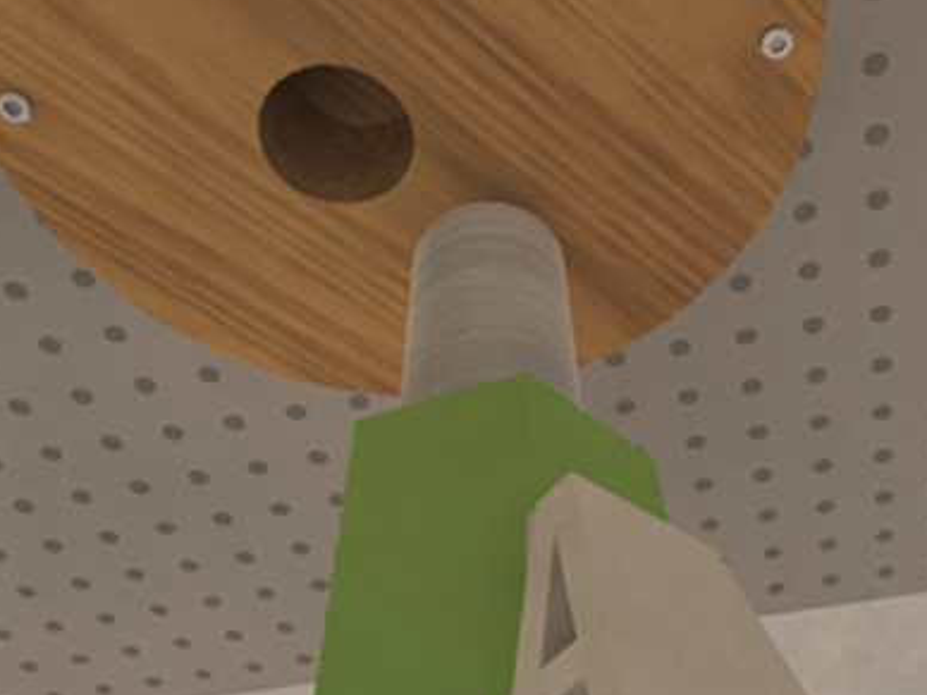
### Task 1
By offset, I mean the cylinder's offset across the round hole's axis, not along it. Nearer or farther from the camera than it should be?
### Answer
farther

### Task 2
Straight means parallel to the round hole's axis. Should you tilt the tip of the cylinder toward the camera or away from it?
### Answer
toward

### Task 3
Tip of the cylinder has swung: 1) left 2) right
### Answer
1

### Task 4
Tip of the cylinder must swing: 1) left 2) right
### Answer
2

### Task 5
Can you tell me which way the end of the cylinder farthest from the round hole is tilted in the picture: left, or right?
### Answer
Right

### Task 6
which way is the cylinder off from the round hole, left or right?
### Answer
right
